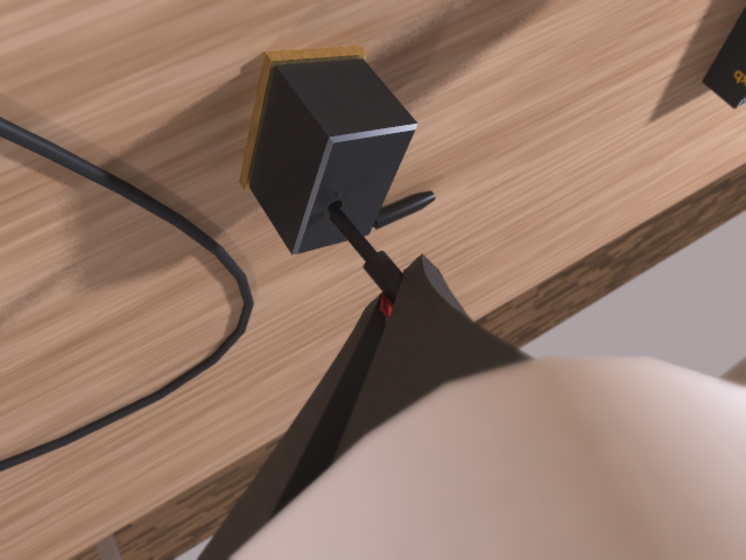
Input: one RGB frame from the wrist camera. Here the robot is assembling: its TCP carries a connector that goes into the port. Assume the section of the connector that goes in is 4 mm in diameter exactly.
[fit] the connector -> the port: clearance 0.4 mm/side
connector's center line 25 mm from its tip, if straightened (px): (382,282)
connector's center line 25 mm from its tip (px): (390,279)
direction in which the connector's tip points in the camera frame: [-0.60, -0.72, 0.35]

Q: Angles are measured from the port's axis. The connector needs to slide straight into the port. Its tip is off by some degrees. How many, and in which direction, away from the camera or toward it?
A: 4 degrees, toward the camera.

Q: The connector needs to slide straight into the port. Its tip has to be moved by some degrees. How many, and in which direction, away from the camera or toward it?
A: 4 degrees, away from the camera.

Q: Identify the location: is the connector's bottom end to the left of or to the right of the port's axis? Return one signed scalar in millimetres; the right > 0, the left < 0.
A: -1.0

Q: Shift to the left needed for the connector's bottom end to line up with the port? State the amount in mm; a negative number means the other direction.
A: -1.0
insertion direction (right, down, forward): [-0.52, -0.75, 0.41]
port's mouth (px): (334,206)

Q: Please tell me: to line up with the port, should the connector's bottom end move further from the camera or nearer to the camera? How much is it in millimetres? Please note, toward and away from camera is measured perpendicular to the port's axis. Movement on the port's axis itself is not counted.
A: further, 1.0 mm

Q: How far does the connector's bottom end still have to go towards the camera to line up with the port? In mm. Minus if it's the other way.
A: -1.0
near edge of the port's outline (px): (332,202)
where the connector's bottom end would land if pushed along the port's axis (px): (330,207)

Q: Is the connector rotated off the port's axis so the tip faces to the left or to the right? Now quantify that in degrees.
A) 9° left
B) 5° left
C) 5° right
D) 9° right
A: B

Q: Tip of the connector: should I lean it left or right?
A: Right.
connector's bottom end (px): (334,212)
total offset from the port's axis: 1.4 mm
